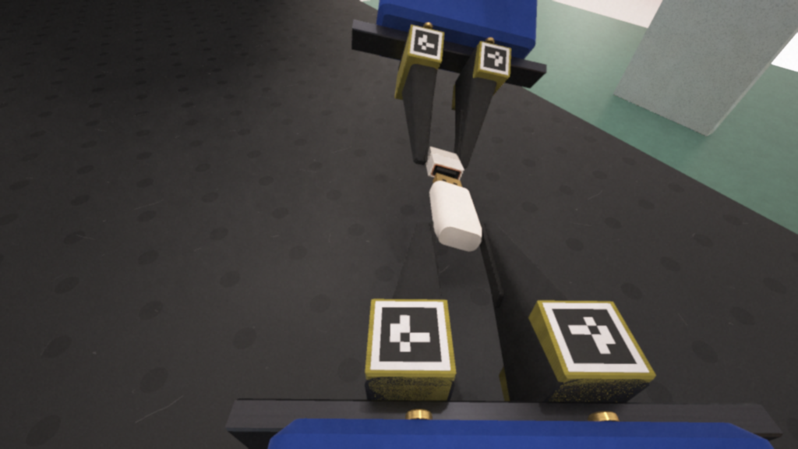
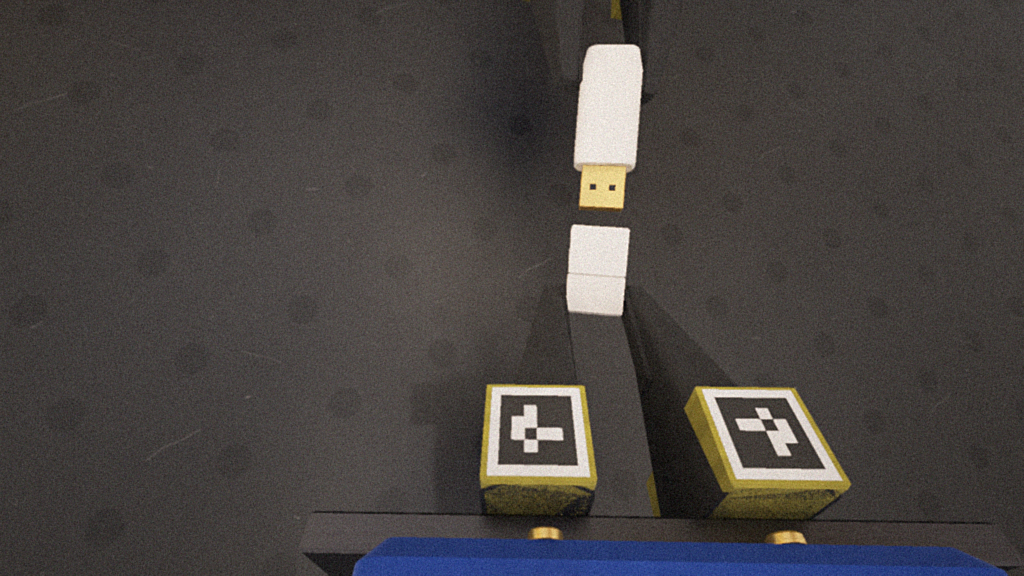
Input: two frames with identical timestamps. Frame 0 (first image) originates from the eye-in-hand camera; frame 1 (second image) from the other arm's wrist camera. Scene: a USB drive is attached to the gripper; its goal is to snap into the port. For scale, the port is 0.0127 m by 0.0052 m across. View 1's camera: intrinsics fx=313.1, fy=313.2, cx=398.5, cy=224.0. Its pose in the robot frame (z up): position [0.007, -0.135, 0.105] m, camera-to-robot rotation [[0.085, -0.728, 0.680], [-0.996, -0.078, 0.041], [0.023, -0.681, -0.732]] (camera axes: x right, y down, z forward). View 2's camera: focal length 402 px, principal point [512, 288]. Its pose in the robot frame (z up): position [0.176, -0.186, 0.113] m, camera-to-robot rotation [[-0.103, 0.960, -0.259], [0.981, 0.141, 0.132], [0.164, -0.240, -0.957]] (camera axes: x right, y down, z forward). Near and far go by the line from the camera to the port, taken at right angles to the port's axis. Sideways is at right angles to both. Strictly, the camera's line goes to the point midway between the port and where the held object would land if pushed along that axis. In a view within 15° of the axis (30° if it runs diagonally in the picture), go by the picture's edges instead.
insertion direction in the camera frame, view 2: [-0.08, 1.00, 0.03]
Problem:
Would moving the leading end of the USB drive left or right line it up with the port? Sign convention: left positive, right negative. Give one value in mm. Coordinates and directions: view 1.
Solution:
-0.9
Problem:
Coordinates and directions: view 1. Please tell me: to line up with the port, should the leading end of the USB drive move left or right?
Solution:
right
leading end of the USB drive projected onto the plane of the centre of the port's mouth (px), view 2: [598, 229]
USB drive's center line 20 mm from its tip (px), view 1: [451, 202]
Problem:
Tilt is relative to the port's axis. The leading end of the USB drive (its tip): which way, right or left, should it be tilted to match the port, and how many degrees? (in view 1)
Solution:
Left, 2.0°
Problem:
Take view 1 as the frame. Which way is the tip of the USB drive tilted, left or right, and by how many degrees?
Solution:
Right, 2.0 degrees
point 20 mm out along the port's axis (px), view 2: [605, 156]
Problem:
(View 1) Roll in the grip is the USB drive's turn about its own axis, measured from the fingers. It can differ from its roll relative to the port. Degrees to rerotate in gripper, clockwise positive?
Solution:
-18.1°
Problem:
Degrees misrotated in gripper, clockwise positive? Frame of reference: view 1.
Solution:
+18.1°
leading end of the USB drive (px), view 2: [600, 209]
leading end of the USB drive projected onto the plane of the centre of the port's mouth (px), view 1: [445, 176]
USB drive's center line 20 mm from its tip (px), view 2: [605, 140]
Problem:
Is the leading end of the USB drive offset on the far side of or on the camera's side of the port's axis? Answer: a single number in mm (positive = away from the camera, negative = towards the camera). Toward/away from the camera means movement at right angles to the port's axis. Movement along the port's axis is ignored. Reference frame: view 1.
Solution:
1.3
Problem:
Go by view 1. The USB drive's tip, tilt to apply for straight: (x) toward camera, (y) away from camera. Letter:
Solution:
y
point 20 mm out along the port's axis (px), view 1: [451, 190]
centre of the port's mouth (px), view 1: [446, 173]
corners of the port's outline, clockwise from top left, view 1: [435, 164], [460, 171], [456, 181], [431, 174]
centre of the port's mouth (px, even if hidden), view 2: [599, 228]
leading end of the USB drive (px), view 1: [446, 180]
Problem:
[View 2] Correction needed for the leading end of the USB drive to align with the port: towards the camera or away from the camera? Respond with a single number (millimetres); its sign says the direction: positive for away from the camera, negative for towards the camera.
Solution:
-1.6
